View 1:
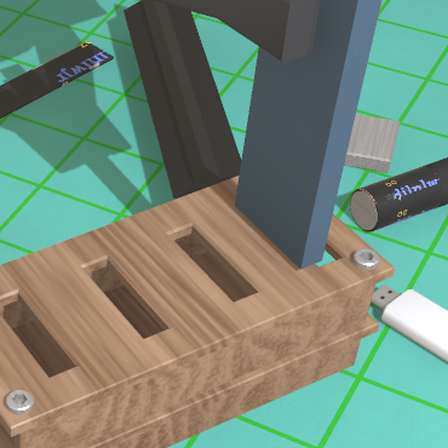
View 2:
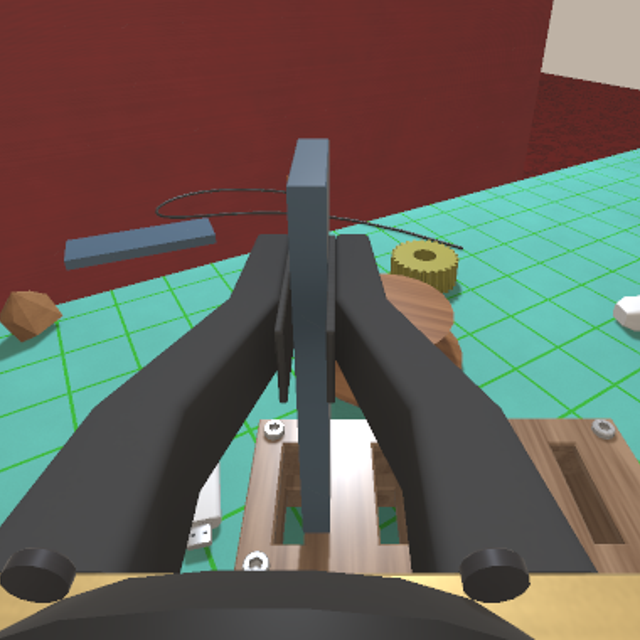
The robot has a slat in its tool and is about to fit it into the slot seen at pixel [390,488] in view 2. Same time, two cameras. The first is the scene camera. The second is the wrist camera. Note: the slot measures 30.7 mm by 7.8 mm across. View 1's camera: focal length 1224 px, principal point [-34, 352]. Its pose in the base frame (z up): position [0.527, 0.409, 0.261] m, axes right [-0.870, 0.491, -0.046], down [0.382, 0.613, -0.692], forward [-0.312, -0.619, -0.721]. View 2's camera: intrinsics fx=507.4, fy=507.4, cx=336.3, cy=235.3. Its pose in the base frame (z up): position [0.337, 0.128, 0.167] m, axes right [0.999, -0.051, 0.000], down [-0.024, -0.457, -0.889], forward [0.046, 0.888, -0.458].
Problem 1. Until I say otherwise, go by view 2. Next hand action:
Shift the slat 20 mm to the right. Then push it straight in.
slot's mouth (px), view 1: [212, 260]
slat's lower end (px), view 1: [277, 233]
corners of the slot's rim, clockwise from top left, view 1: [168, 233], [192, 224], [258, 290], [233, 300]
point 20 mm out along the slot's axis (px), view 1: [220, 202]
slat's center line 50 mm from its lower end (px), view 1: [306, 77]
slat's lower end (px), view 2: [318, 482]
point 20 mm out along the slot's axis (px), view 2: [393, 438]
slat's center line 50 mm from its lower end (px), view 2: [314, 340]
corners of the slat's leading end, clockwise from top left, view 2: [308, 439], [331, 439], [330, 533], [302, 533]
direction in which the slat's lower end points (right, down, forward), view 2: [0.00, 0.89, 0.45]
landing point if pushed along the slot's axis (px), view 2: [318, 486]
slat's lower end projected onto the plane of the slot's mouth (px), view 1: [276, 237]
